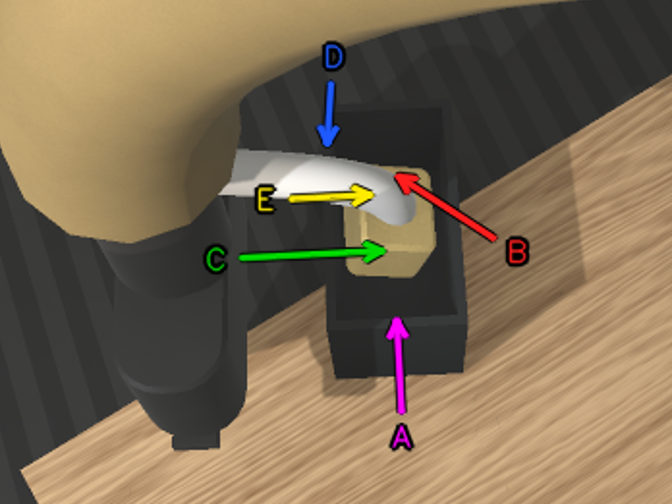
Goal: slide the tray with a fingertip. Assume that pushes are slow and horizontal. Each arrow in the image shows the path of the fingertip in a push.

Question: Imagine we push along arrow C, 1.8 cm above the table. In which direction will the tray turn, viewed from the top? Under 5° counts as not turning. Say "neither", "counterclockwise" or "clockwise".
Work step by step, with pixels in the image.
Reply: The push goes from [241, 257] to [381, 250].
In the image, it goes mostly right.
The center of mass is at [392, 245]. Projected to the push's height, it's at [392, 251].
The push's line passes through the center of mass.
Pushing right, through the center of mass, slides it with almost no turn.
Answer: neither
